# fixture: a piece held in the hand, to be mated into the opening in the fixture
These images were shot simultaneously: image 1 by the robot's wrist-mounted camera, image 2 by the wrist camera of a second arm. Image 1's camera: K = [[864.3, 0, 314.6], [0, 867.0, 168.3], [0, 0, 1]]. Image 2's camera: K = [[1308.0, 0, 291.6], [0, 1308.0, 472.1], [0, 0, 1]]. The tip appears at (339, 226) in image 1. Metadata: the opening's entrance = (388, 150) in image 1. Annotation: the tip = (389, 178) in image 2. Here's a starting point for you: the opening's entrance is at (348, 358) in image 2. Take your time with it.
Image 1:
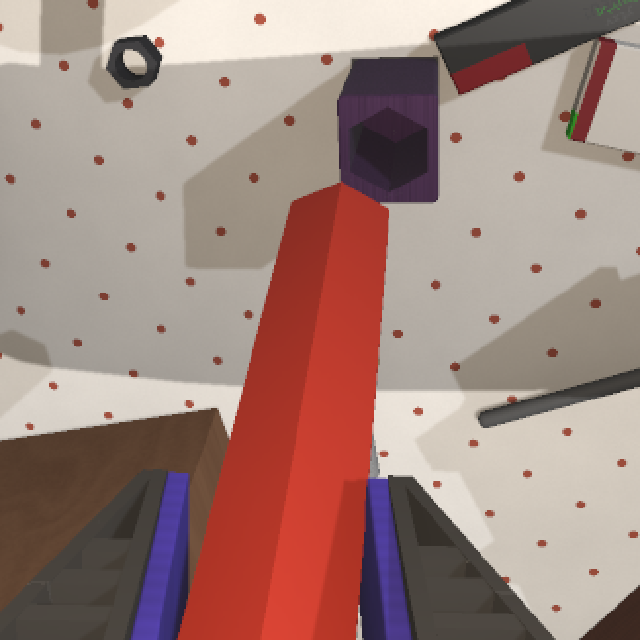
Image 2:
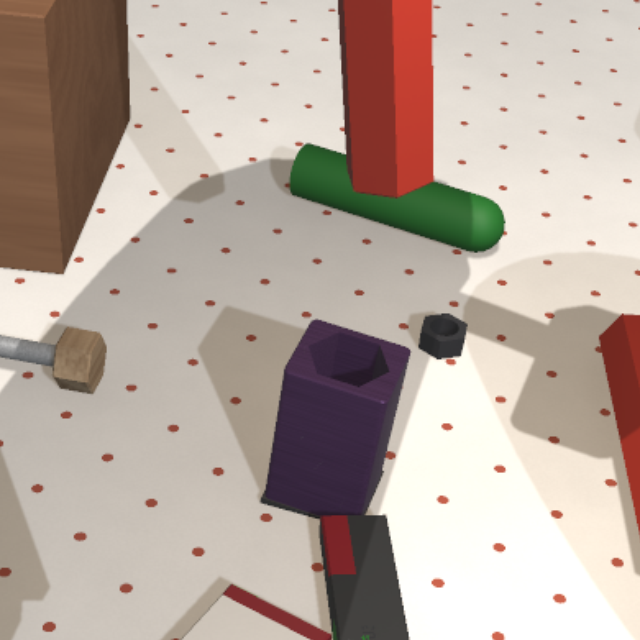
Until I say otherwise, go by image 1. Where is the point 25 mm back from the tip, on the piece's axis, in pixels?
(324, 318)
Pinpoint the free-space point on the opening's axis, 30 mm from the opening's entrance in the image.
(380, 195)
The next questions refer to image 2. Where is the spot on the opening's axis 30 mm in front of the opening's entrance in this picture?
(369, 254)
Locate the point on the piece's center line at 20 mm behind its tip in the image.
(387, 91)
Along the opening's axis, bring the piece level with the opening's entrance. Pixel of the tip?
(356, 343)
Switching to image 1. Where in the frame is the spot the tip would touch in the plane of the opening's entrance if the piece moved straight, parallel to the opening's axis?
(360, 150)
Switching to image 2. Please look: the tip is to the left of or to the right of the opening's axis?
Right
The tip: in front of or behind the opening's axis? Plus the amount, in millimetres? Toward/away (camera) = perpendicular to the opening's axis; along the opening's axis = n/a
6.3 mm behind
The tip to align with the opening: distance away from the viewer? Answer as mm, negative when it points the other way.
-6.3
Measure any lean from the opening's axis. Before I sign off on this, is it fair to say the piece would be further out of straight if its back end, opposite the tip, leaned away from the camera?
Yes
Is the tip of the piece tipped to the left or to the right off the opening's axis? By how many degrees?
12° right
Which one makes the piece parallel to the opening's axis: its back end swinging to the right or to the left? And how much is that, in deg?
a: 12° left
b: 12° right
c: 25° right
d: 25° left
b
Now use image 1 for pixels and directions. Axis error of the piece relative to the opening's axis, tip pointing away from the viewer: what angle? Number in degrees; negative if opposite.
-12
